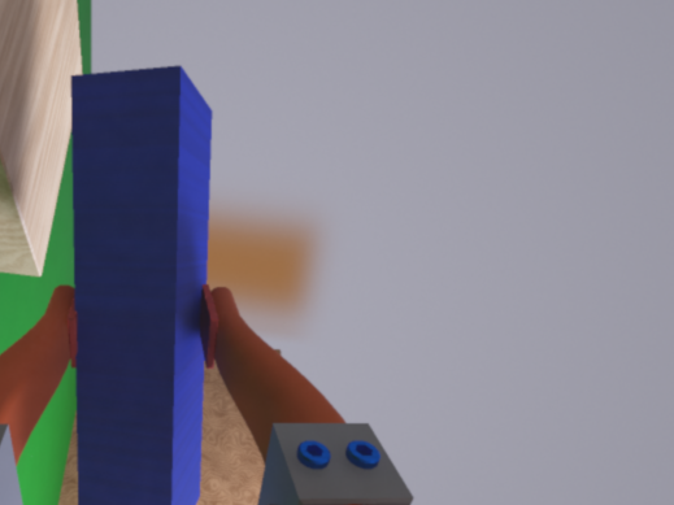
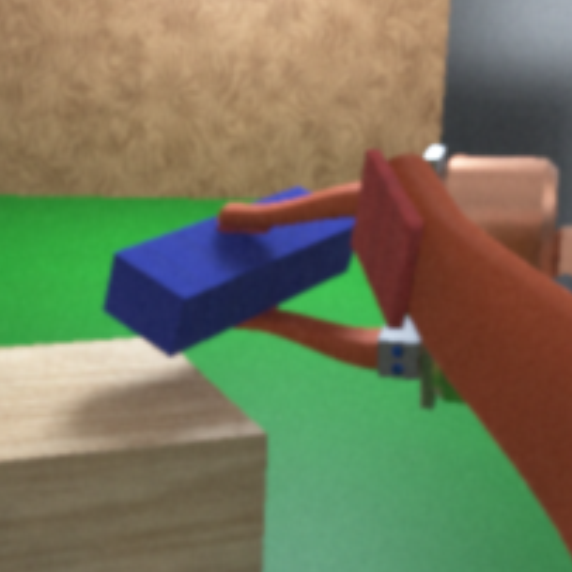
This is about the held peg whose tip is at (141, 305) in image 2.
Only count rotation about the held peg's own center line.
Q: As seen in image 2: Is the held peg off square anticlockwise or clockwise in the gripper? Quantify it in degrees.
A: Clockwise, 19 degrees
